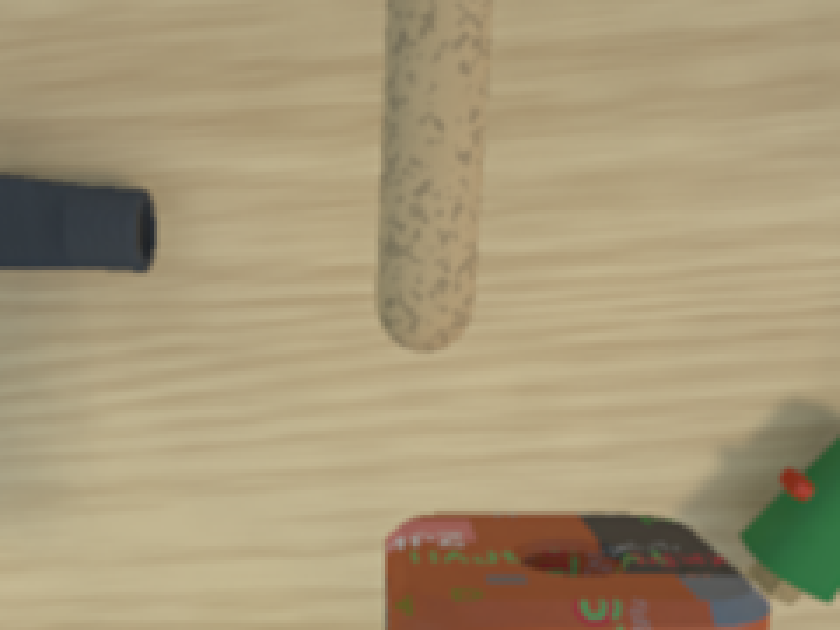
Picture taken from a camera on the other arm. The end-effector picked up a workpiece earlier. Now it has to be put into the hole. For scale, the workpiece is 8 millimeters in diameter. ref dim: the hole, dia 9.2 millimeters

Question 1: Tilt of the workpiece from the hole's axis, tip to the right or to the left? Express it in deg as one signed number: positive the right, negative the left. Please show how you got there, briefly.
Tip at [423, 350]
20 mm back along its center line: [435, 88]
If it were straight, that would be at [427, 88]
The difference has a component of 7.7 px to the right
At about 12.95 px/mm, that's 7.7 / 12.95 = 0.6 mm
Its back end leans asin(0.6 / 20) = 2° that way, so its tip points to the left
Answer: -2

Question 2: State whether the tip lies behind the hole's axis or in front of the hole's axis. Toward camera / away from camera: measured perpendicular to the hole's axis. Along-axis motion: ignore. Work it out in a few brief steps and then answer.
Tip at [423, 350], hole at [573, 556]
Gap along the axis ≈ 18.3 mm
Pushed straight in, it lands at [419, 561]
Its miss has a component of 12.3 px toward the viewer
Scale that way ≈ 3.44 px/mm
Offset = 12.3 / 3.44 = 3.6 mm
Answer: in front

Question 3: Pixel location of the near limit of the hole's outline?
[576, 572]

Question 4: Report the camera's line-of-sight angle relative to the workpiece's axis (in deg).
85°

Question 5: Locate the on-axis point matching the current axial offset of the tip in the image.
[586, 349]

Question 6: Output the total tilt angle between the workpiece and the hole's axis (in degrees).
2°
